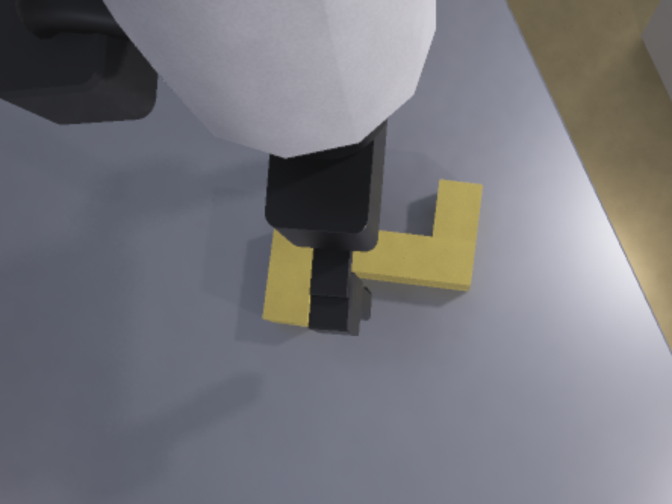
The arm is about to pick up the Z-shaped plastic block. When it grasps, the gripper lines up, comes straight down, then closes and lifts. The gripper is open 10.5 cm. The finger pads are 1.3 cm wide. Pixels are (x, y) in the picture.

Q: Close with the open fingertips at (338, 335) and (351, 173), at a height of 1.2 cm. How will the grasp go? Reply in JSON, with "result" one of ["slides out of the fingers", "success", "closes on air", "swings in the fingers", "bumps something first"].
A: {"result": "success"}
